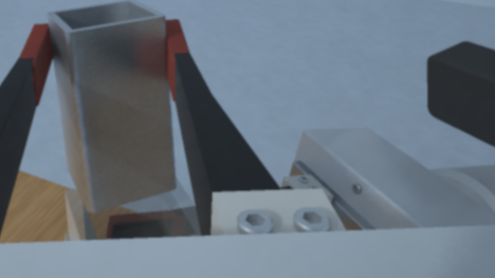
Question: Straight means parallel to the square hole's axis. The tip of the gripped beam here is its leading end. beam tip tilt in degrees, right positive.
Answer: 3

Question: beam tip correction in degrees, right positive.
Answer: -3

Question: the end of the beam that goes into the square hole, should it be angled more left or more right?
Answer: left

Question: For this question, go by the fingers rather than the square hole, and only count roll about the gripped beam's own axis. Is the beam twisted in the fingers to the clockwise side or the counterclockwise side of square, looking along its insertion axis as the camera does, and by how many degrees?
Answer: the counterclockwise side, 19 degrees

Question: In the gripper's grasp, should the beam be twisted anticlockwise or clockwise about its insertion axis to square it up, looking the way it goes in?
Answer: Clockwise

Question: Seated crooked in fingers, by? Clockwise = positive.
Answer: -19°

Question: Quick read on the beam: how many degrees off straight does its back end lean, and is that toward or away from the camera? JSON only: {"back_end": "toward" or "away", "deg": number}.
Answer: {"back_end": "away", "deg": 6}

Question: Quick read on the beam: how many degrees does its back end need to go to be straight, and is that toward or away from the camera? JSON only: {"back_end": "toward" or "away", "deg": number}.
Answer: {"back_end": "toward", "deg": 6}

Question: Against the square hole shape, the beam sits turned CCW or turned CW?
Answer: CCW

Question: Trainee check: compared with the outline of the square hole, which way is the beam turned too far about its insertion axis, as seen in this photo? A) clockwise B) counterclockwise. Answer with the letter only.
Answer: B

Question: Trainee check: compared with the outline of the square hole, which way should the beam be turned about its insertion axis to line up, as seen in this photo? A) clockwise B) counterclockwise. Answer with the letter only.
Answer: A

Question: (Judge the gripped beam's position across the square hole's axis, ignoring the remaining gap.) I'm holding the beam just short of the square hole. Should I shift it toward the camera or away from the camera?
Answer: I should shift it toward the camera.

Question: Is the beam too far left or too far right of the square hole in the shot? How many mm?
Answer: Left, 5.1 mm

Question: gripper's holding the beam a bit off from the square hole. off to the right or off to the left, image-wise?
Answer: to the left

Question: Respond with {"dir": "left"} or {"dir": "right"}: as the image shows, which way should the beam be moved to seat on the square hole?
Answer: {"dir": "right"}
